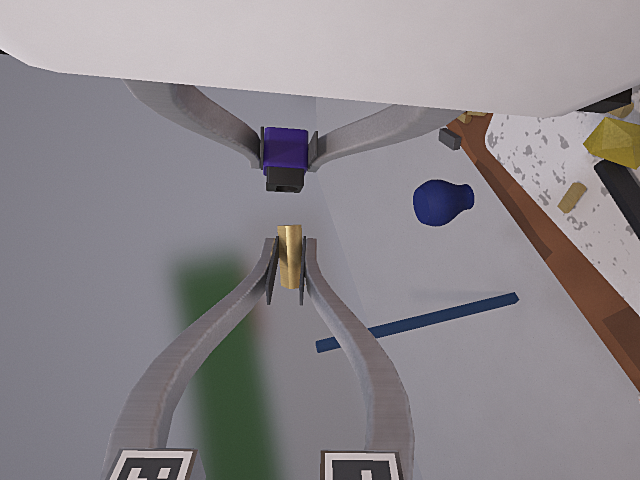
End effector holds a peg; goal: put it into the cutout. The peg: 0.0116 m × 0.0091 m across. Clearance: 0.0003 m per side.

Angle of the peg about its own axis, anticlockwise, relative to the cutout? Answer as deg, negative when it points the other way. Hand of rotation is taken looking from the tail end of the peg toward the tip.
-19
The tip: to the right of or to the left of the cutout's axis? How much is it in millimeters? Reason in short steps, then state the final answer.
Tip at x=288, y=225, cutout at x=284, y=188
Gap along the axis ≈ 16.4 mm
Pushed straight in, it lands at x=289, y=188
Its miss has a component of 5.0 px to the right
Scale that way ≈ 2.27 px/mm
Offset = 5.0 / 2.27 = 2.2 mm
Final answer: right, 2.2 mm
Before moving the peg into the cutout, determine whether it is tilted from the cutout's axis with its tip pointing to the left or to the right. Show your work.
Tip at x=288, y=225
20 mm back along its center line: x=290, y=270
If it were straight, that would be at x=287, y=271
The difference has a component of 3.8 px to the right
At about 2.29 px/mm, that's 3.8 / 2.29 = 1.7 mm
Its tail end leans asin(1.7 / 20) = 5° that way, so its tip points to the left
Final answer: left
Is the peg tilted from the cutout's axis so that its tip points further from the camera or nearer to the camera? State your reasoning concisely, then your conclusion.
If it were straight, the peg would be seen about 84° from end-on
It's seen about 92° from end-on
Its tail end leans 92 - 84 = 8° further from the camera, so its tip points nearer to the camera
Final answer: nearer
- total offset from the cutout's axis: 2.5 mm
